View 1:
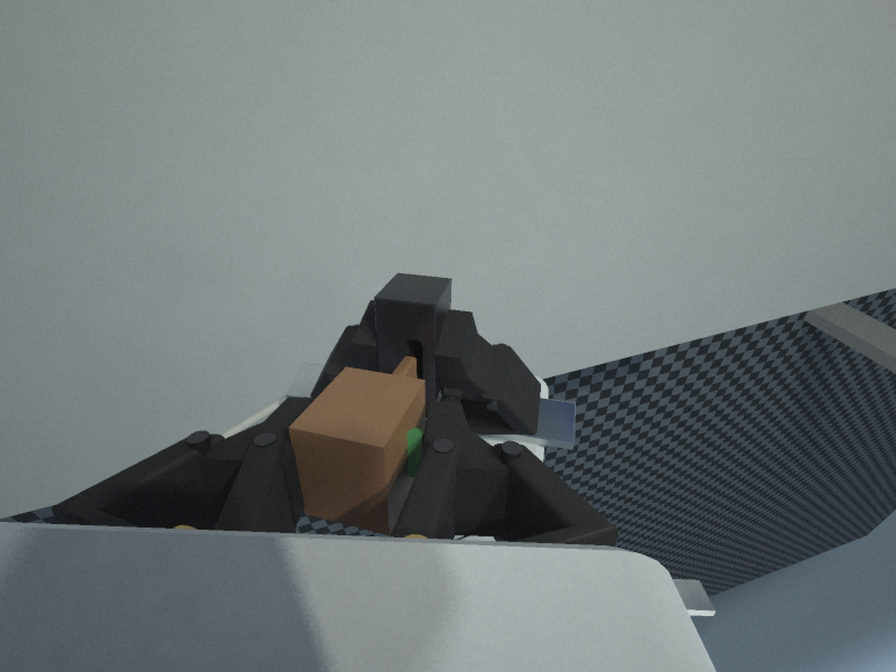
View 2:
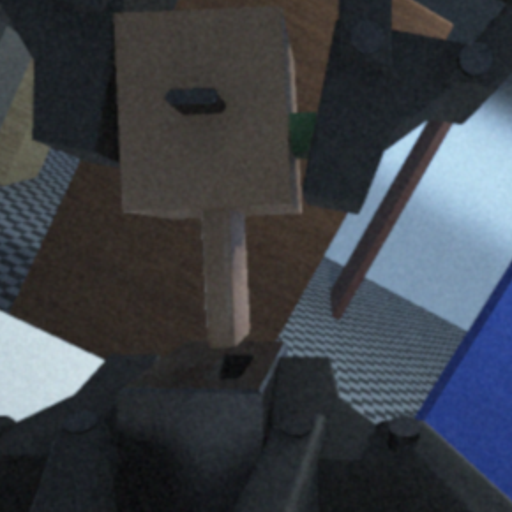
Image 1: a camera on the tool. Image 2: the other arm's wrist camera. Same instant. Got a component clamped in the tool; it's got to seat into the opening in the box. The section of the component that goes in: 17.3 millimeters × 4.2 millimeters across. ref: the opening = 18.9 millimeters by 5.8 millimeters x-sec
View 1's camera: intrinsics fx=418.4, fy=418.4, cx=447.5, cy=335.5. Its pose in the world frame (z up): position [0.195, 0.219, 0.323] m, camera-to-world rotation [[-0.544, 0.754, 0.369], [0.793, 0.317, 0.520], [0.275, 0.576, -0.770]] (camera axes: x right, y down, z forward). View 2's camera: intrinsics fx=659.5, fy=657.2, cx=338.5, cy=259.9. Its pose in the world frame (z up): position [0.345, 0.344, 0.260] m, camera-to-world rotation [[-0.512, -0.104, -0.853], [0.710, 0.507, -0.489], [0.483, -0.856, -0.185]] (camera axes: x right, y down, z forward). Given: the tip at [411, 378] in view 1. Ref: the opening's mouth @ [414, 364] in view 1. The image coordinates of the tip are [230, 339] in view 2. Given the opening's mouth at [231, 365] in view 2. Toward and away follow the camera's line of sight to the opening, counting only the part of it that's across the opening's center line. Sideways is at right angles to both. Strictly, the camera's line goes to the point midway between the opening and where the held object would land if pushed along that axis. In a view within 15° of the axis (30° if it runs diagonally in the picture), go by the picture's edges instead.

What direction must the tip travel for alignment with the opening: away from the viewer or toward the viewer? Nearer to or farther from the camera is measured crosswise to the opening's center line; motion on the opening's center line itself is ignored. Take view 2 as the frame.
Away
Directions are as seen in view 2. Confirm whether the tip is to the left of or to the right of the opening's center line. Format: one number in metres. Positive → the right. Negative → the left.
0.000
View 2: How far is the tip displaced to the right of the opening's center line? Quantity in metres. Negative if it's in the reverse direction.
0.000
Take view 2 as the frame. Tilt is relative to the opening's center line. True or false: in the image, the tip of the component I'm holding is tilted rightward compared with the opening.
True
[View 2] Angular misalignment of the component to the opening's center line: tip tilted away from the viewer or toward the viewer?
Toward
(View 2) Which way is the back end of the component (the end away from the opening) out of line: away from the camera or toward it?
Away from the camera
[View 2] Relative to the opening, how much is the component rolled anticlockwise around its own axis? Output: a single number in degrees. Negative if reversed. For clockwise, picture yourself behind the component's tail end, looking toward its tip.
1
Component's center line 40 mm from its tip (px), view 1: [356, 461]
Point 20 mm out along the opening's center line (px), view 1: [395, 399]
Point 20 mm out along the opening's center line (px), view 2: [230, 244]
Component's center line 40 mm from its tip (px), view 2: [218, 89]
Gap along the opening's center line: 0.005 m
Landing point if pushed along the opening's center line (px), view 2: [230, 368]
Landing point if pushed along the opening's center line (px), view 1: [415, 370]
